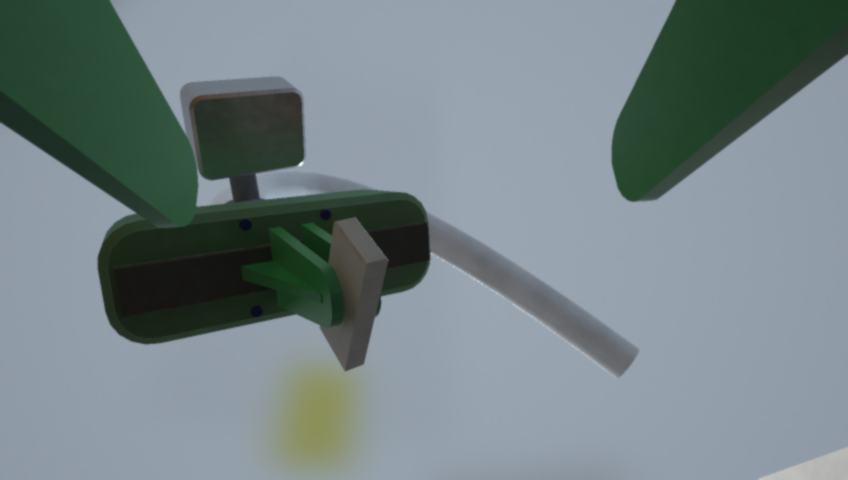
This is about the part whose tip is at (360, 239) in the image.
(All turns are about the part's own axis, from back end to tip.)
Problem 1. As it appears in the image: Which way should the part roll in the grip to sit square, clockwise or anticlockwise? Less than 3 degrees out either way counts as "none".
Clockwise
